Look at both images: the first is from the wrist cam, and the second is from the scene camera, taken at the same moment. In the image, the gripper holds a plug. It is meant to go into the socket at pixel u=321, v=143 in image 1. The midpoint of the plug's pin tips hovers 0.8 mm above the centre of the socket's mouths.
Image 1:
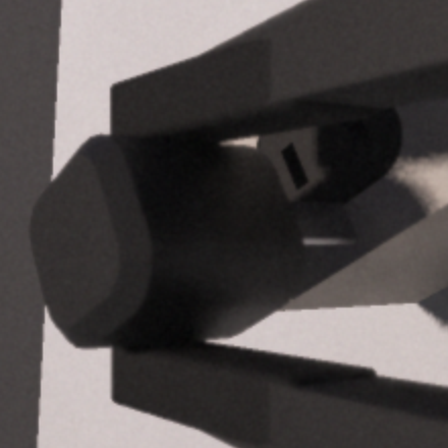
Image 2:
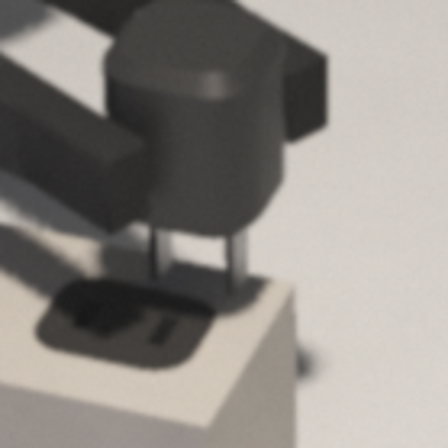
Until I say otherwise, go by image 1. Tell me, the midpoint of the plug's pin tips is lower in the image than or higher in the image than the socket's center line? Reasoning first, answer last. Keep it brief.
Tip at (318, 243), socket at (321, 143)
Gap along the axis ≈ 0.8 mm
Pushed straight in, it lands at (322, 243)
Its miss has a component of 99.8 px down in the image
Scale that way ≈ 6.47 px/mm
Offset = 99.8 / 6.47 = 15.4 mm
=> Lower

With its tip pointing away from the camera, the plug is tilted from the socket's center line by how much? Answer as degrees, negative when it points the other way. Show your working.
If it were straight, the plug would be seen about 42° from end-on
It's seen about 42° from end-on
Its back end leans 42 - 42 = 0°
=> 0

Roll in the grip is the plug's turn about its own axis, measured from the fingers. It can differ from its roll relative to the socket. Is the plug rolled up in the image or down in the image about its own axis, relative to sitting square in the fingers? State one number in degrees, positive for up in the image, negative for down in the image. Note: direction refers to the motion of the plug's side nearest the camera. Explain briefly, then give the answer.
Across its tip, its midline runs from (311, 226) to (326, 261)
Square in the fingers, that would run from (319, 223) to (318, 264)
So it's rolled about 28° up in the image
=> 28
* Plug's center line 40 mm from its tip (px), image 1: (101, 244)
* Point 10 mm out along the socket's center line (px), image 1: (274, 140)
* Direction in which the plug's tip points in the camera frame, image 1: [0.88, -0.01, 0.47]
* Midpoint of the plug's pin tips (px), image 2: (199, 279)
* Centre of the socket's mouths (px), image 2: (125, 323)
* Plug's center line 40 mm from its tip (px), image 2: (193, 61)
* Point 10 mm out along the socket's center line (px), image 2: (123, 270)
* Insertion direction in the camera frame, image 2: [0.00, 0.77, 0.64]
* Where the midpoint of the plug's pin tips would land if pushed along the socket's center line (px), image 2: (199, 283)
